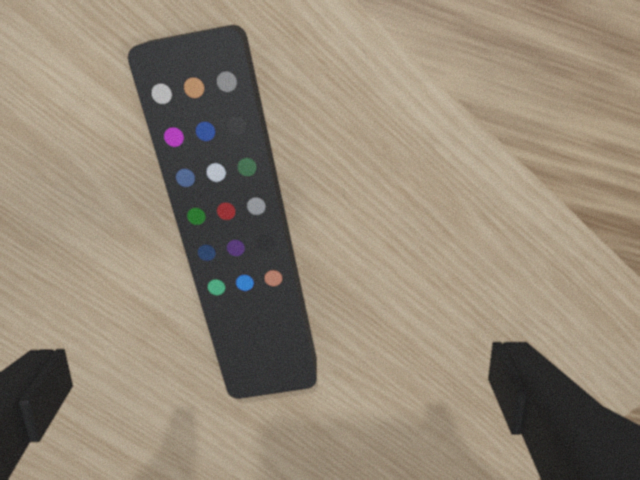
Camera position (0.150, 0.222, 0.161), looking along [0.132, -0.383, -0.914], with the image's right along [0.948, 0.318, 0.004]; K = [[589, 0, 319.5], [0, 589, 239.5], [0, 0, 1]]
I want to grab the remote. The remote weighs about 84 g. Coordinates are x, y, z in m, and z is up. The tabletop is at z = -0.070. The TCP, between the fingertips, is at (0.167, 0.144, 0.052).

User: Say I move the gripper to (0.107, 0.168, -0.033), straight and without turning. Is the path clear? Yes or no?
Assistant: Yes

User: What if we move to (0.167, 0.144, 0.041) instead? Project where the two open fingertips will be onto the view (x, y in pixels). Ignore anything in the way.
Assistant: (87, 340) and (477, 333)

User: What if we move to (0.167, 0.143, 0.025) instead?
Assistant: (107, 310) and (460, 304)

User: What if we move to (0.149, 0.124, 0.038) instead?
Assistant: (9, 377) and (377, 371)

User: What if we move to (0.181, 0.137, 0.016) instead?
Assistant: (163, 324) and (489, 318)
